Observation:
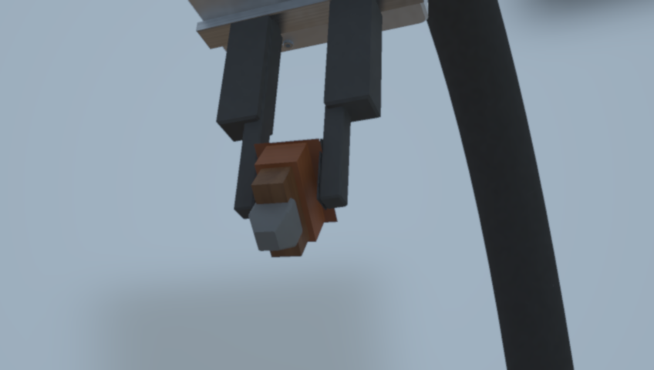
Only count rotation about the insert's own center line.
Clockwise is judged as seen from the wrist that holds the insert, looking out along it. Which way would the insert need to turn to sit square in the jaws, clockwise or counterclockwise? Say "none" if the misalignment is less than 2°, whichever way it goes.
Clockwise
